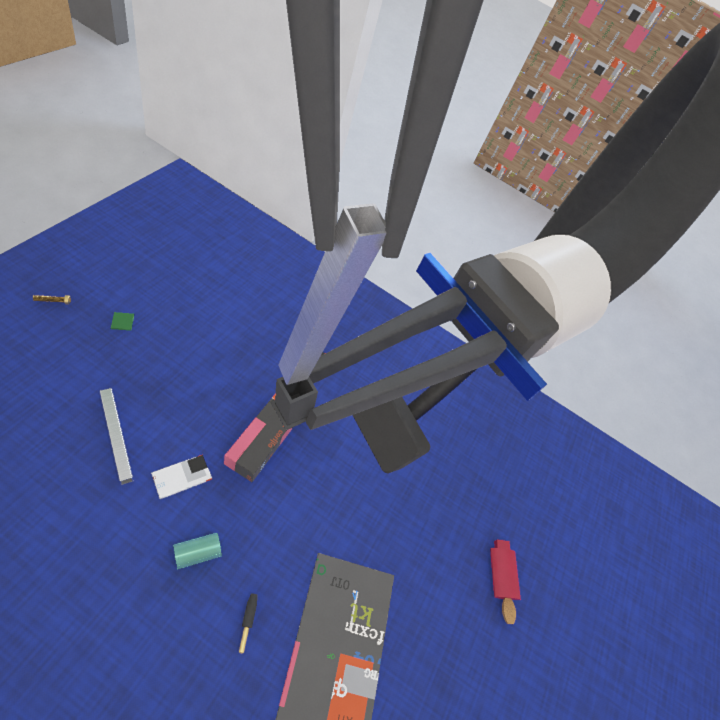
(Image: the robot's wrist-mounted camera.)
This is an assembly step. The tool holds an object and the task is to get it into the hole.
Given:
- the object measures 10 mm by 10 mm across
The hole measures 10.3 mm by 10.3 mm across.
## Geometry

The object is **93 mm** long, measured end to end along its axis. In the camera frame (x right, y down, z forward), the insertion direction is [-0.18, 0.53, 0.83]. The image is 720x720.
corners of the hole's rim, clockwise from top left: [280, 380], [302, 371], [313, 390], [292, 399]
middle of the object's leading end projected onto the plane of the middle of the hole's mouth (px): [292, 379]
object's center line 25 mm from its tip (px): [307, 343]
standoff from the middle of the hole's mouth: 6 mm
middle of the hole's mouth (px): [297, 385]
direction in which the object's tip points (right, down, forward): [-0.33, 0.45, 0.83]
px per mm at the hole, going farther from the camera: 2.0
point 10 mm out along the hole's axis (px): [299, 373]
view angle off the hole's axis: 29.1 degrees

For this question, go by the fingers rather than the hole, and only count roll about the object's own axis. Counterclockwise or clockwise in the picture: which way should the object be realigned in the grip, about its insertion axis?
clockwise

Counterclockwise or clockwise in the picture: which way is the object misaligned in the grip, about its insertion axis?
counterclockwise
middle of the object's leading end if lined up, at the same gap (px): [298, 377]

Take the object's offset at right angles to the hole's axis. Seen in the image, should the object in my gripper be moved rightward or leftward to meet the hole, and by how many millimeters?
Rightward, 2 mm

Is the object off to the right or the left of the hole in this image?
The left

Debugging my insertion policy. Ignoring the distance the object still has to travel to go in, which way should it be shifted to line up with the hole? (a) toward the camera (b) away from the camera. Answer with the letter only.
a

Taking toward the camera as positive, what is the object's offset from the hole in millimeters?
-3 mm

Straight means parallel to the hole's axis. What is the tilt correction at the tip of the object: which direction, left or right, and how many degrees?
Right, 8.6°

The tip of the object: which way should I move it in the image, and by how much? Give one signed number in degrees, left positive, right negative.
-8.6°

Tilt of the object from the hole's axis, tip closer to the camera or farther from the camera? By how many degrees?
3.5 degrees farther

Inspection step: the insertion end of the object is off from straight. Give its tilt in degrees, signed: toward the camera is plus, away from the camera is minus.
-3.5°
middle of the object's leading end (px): [293, 371]

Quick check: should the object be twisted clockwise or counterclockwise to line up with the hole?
counterclockwise

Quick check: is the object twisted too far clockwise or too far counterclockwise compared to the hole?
clockwise
